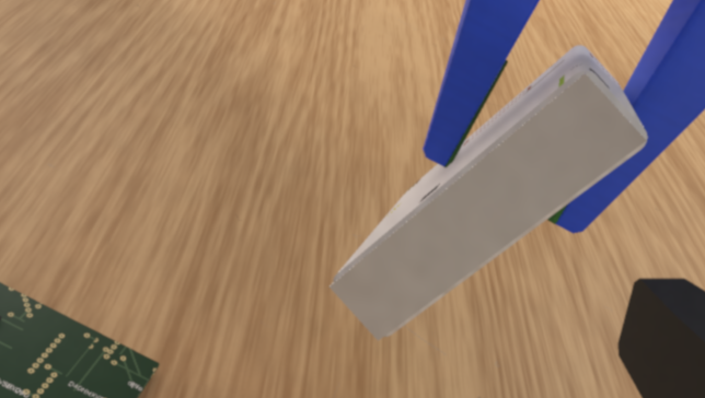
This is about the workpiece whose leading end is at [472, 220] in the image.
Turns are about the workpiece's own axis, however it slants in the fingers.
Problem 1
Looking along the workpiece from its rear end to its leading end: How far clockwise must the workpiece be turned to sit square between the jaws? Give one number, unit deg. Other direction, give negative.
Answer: +19
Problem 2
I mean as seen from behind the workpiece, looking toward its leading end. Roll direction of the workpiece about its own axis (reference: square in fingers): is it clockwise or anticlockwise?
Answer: anticlockwise
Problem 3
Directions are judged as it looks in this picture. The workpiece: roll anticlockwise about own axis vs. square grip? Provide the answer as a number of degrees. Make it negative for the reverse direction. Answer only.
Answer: -19
